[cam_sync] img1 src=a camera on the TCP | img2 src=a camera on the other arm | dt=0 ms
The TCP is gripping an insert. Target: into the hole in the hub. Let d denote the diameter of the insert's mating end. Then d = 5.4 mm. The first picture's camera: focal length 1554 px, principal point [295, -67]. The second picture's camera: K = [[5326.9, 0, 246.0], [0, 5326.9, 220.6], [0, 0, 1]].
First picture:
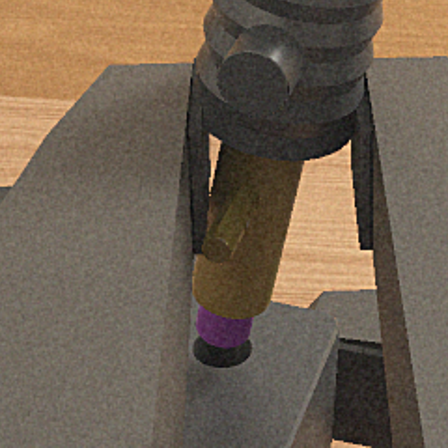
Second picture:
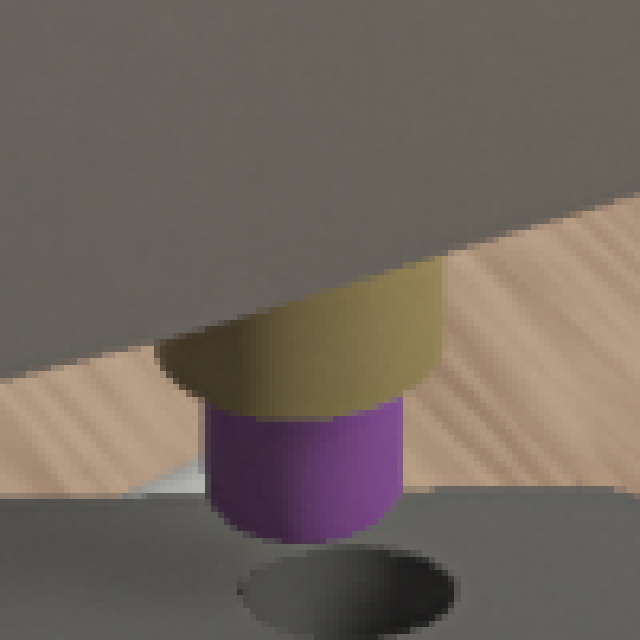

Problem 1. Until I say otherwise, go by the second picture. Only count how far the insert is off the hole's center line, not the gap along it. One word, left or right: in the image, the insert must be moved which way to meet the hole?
right

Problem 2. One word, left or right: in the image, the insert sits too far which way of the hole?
left

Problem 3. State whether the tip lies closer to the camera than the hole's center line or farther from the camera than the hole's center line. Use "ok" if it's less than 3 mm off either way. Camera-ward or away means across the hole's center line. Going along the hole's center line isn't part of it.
ok

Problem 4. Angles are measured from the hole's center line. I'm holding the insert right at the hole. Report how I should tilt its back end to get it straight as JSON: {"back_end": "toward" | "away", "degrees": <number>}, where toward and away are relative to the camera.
{"back_end": "away", "degrees": 9}

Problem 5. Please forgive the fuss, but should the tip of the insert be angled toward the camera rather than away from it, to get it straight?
Yes
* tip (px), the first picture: [222, 329]
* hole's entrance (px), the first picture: [221, 347]
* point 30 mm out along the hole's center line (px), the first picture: [230, 78]
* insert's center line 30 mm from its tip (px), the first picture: [281, 69]
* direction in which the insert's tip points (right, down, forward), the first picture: [-0.19, 0.87, 0.45]
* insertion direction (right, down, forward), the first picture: [-0.04, 0.91, 0.40]
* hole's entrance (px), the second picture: [348, 591]
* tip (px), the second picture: [304, 489]
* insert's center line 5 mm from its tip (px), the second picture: [299, 332]
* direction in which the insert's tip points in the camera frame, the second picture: [0.03, 0.85, 0.52]
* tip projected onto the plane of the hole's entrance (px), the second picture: [305, 597]
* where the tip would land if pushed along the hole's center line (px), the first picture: [221, 356]

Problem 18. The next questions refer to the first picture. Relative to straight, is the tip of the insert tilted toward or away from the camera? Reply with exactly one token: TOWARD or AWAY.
AWAY

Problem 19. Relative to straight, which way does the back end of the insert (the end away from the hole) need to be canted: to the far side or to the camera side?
Far side
